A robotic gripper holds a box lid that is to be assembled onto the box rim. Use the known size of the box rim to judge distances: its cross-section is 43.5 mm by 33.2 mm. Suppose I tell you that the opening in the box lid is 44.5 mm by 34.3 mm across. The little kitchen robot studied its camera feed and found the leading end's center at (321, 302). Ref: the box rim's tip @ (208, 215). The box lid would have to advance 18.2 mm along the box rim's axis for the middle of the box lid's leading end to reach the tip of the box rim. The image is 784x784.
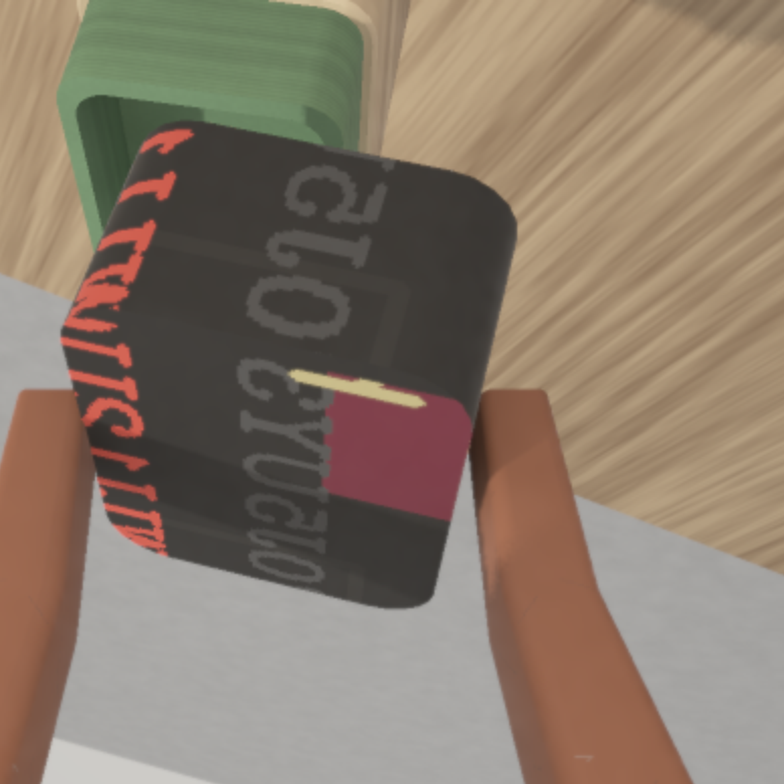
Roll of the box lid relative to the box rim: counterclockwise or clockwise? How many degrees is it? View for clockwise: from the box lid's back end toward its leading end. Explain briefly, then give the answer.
Across its leading end, its midline runs from (155, 266) to (493, 339)
Matched to the box rim, that would run from (155, 267) to (493, 338)
So it's rolled about 0°
Answer: 0 degrees
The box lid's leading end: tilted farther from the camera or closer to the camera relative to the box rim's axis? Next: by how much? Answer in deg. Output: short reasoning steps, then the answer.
Leading end at (321, 302)
20 mm back along its center line: (273, 454)
If it were straight, that would be at (287, 462)
The difference has a component of 3.5 px closer to the camera
At about 4.43 px/mm, that's 3.5 / 4.43 = 0.8 mm
Its back end leans asin(0.8 / 20) = 2° that way, so its leading end points farther from the camera
Answer: 2 degrees farther
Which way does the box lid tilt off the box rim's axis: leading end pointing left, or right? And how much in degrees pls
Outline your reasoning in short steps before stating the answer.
Leading end at (321, 302)
20 mm back along its center line: (273, 454)
If it were straight, that would be at (287, 462)
The difference has a component of 16.3 px left
At about 9.76 px/mm, that's 16.3 / 9.76 = 1.7 mm
Its back end leans asin(1.7 / 20) = 5° that way, so its leading end points right
Answer: 5 degrees right
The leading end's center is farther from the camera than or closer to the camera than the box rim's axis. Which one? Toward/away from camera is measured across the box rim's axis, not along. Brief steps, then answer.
Leading end at (321, 302), box rim at (208, 215)
Gap along the axis ≈ 18.2 mm
Pushed straight on, it lands at (349, 172)
Its miss has a component of 75.7 px closer to the camera
Scale that way ≈ 5.23 px/mm
Offset = 75.7 / 5.23 = 14.5 mm
Answer: closer
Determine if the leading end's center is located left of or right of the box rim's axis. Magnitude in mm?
15.2 mm right
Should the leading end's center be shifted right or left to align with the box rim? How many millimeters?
15.2 mm left
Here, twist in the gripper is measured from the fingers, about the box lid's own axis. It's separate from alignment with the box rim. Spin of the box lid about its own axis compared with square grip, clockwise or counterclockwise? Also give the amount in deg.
0 degrees
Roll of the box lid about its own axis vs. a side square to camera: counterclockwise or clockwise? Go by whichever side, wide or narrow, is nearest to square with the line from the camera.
counterclockwise
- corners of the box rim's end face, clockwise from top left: (48, 71), (344, 110), (336, 330), (104, 296)
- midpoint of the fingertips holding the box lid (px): (282, 426)
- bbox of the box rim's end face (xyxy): [48, 71, 344, 330]
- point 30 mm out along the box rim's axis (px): (153, 422)
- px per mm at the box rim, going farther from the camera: 4.8
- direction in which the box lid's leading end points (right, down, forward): [0.26, -0.84, 0.47]
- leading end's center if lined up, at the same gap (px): (176, 336)
